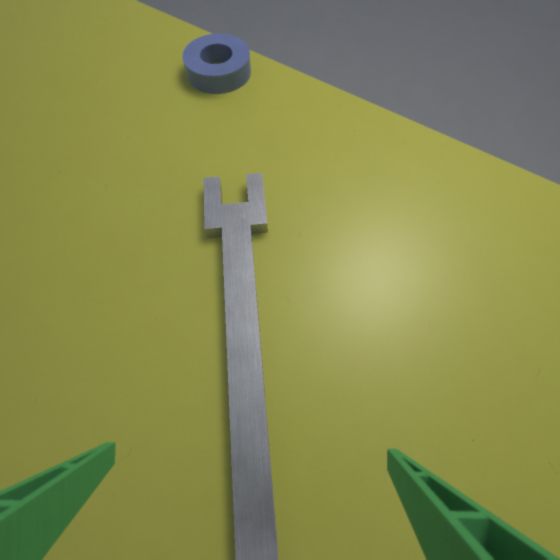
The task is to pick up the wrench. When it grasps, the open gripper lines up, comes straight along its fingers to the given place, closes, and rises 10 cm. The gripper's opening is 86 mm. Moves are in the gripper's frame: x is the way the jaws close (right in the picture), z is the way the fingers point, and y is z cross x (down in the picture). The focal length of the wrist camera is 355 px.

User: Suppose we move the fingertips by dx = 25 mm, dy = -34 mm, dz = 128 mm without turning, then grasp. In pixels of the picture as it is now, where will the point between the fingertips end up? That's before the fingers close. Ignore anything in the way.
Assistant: (306, 313)

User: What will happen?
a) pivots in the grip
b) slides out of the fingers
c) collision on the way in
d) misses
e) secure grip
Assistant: c
